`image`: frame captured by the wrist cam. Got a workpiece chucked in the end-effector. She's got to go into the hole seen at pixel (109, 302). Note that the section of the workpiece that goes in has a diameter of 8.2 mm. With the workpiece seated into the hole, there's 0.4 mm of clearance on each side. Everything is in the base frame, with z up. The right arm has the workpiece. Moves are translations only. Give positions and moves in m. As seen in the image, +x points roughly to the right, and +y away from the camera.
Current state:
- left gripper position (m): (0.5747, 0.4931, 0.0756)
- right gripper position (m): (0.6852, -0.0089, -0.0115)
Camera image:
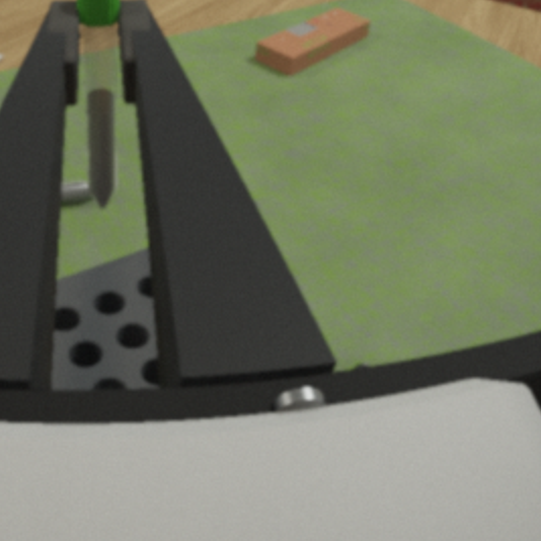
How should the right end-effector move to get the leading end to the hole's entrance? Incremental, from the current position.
(-0.0010, -0.0155, -0.0231)
